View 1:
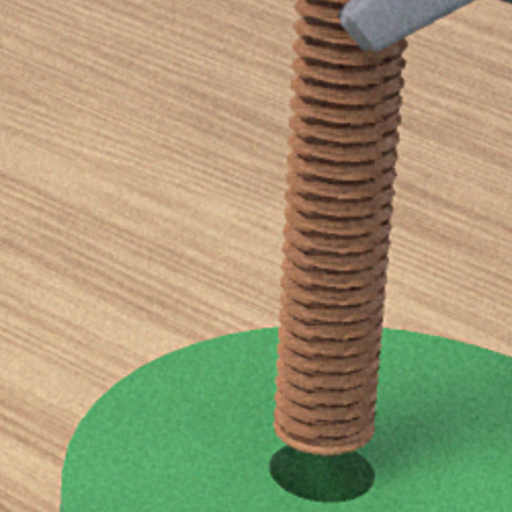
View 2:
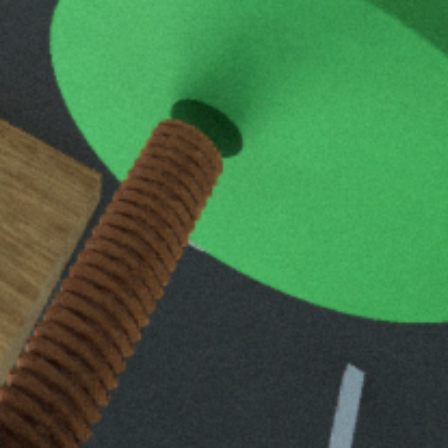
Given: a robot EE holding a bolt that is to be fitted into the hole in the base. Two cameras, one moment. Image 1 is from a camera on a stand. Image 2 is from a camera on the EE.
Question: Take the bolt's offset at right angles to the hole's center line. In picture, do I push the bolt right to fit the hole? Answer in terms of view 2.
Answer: Yes
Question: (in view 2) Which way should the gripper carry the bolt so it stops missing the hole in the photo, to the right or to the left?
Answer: It should carry it to the right.
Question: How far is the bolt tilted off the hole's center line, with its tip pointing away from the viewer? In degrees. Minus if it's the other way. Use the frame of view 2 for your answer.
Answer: -1
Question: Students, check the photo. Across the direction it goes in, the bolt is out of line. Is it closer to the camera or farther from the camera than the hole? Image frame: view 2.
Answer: Closer
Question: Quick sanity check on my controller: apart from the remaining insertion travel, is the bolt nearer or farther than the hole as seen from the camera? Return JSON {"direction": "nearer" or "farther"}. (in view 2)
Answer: {"direction": "nearer"}
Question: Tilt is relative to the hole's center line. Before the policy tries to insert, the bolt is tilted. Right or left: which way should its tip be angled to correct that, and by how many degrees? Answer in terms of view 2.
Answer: Left, 4 degrees
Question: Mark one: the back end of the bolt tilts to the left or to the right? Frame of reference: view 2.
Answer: left
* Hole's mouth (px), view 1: (321, 471)
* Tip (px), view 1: (323, 429)
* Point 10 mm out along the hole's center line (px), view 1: (329, 417)
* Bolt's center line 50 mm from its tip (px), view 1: (344, 126)
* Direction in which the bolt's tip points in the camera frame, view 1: [-0.08, 0.87, 0.48]
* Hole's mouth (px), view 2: (205, 128)
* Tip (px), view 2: (189, 146)
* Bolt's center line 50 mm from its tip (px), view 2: (63, 376)
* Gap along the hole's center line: 6.5 mm
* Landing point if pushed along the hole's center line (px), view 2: (200, 122)
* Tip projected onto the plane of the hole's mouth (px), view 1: (318, 464)
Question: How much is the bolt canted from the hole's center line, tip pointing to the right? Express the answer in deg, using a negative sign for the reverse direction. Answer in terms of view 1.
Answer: +4
